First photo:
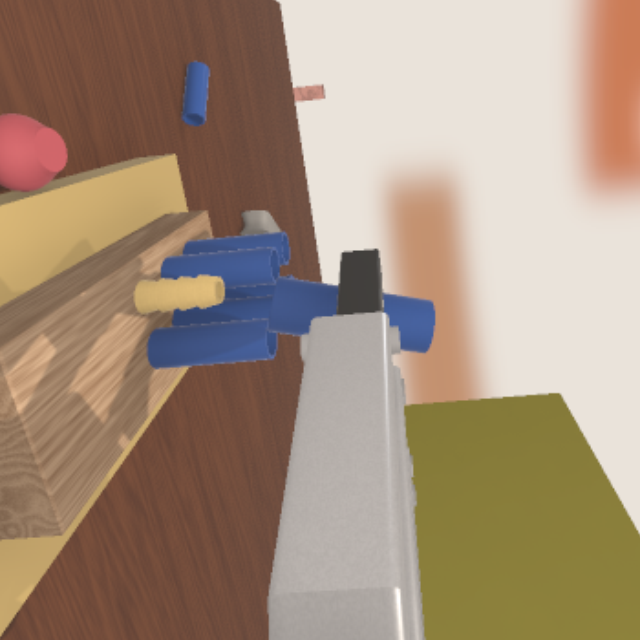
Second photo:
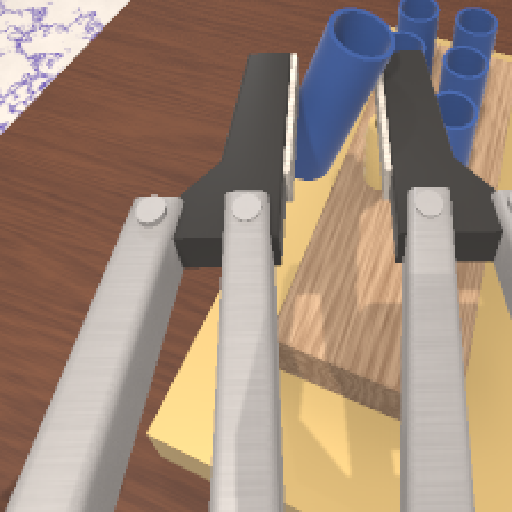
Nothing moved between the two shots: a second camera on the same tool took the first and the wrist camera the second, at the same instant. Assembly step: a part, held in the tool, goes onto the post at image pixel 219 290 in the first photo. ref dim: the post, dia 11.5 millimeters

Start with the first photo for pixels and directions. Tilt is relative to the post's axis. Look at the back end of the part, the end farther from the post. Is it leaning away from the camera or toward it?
Away
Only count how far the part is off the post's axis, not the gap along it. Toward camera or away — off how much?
37.1 mm toward the camera.
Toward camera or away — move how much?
37.1 mm away from the camera.
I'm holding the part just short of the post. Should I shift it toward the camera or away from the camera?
I should shift it away from the camera.
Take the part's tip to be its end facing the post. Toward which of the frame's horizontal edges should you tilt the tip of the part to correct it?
Toward the bottom edge
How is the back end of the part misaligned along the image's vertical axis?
Tilted down
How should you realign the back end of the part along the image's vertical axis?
Tilt it up
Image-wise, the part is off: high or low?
Low
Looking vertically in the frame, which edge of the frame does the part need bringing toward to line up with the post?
The top edge
